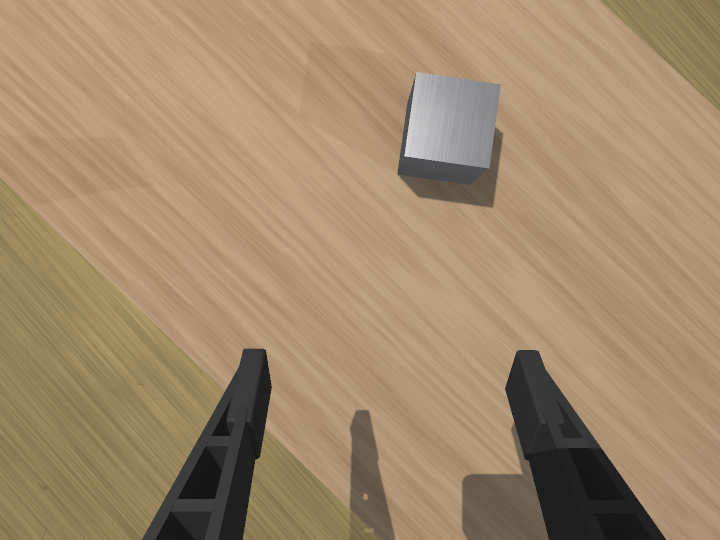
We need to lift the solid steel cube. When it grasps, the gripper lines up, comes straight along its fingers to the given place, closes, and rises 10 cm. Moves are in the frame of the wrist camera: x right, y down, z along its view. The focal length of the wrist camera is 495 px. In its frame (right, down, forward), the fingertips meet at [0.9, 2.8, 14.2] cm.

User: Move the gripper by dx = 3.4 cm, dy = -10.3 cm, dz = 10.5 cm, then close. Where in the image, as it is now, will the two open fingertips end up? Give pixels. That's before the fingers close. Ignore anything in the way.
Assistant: [376, 119] and [514, 120]

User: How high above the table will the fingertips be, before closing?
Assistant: 1.0 cm

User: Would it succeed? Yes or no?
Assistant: Yes

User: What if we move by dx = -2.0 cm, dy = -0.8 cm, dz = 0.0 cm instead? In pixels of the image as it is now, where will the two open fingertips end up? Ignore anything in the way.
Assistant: [200, 340] and [441, 342]

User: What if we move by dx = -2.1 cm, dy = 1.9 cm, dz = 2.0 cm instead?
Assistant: [216, 414] and [427, 415]

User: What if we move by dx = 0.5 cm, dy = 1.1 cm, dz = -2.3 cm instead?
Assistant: [273, 434] and [559, 435]

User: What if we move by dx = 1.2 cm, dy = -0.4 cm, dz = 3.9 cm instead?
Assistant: [320, 336] and [509, 338]

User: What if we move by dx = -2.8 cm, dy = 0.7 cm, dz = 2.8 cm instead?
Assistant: [204, 373] and [405, 374]

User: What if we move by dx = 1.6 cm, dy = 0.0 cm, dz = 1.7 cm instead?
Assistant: [328, 357] and [542, 359]

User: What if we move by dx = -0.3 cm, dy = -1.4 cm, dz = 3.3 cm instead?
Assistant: [278, 309] and [473, 310]
